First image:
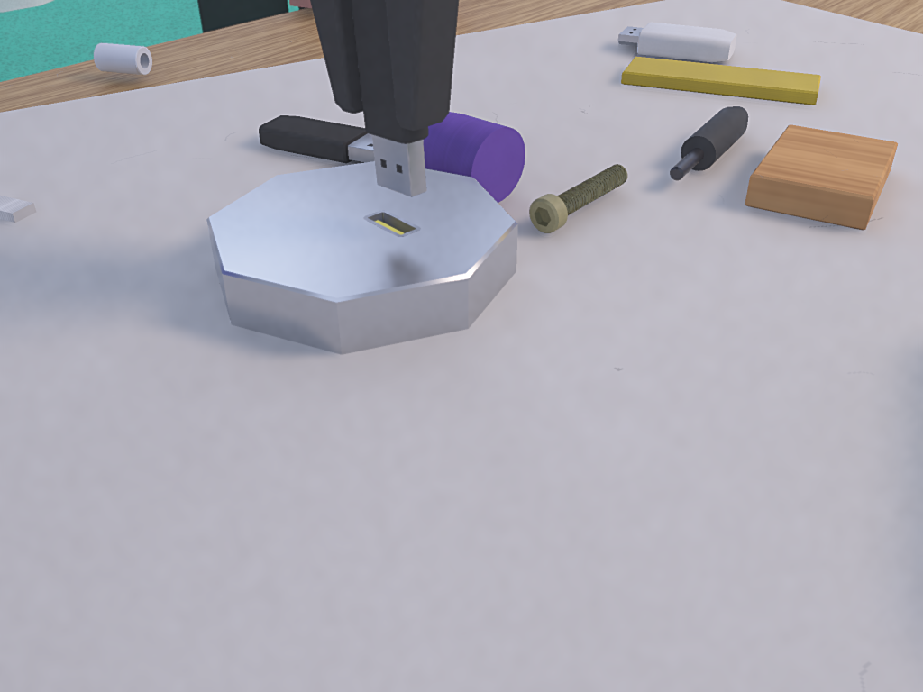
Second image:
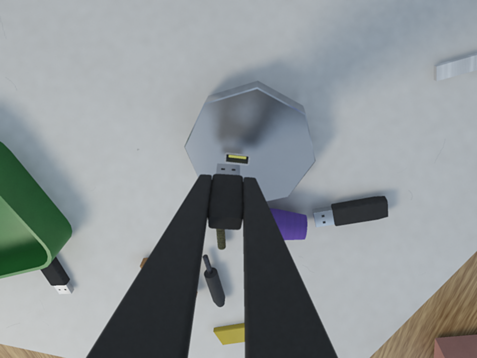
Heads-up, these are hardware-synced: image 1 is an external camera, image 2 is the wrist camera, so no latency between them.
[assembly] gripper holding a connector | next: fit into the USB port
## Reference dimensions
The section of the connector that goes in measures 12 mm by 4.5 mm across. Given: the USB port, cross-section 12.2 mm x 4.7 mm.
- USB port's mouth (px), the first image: (391, 223)
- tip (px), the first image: (401, 188)
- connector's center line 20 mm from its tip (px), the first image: (393, 96)
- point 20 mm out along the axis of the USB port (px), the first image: (387, 138)
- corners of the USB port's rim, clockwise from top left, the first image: (367, 217), (383, 211), (417, 228), (400, 235)
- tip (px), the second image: (228, 167)
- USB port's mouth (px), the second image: (237, 159)
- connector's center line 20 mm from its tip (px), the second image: (227, 189)
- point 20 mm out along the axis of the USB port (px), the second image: (234, 178)
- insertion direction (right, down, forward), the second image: [0.08, -0.53, 0.84]
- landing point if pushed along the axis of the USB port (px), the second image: (230, 158)
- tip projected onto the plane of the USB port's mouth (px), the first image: (403, 228)
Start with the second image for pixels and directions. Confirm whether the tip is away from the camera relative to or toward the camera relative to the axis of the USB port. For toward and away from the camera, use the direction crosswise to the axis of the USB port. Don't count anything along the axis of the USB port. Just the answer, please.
away
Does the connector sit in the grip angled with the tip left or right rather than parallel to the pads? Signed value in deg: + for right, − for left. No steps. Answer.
0
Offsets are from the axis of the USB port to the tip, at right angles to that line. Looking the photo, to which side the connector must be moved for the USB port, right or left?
Right
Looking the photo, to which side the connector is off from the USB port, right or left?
Left
